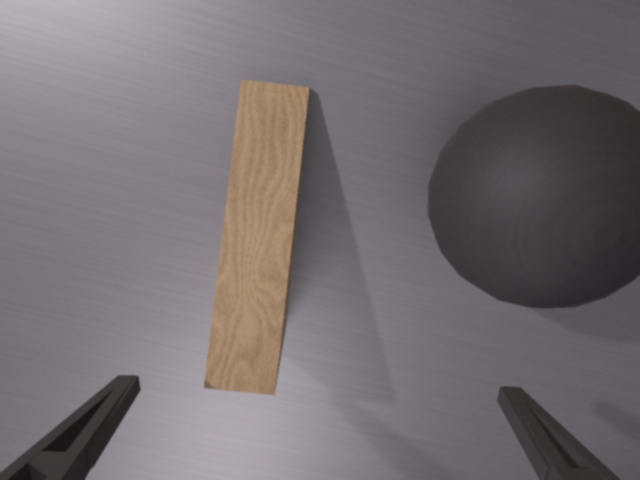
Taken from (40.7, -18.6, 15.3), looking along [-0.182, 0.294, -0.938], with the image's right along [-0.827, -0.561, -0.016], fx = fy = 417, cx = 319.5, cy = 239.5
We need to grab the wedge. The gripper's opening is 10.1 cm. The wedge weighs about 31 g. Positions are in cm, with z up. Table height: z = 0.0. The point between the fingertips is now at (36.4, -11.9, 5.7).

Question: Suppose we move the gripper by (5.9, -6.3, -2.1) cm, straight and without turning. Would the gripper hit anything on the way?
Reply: Yes

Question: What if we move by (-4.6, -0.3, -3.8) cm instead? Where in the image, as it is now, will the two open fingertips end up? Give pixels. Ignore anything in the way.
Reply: (291, 368) and (554, 376)

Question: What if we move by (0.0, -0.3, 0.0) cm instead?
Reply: (145, 374) and (506, 385)
